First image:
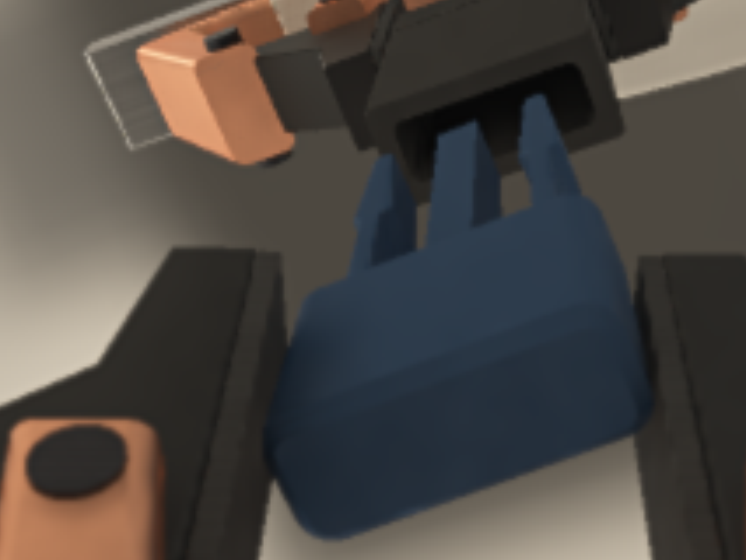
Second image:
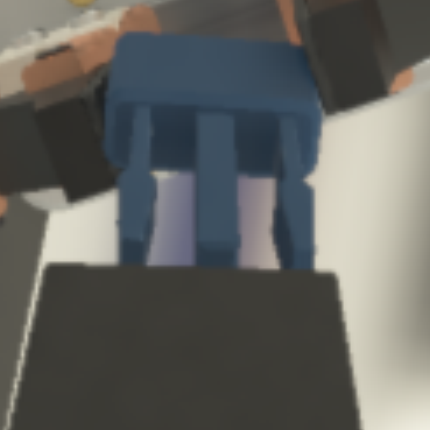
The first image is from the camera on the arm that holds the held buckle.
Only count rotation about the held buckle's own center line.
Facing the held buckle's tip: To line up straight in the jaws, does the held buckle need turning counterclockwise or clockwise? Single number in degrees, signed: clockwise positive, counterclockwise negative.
-24
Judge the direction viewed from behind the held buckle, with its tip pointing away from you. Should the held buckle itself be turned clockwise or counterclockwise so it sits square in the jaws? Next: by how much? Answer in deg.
Clockwise, 24°
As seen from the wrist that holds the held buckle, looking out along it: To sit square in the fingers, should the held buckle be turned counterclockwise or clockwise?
Clockwise
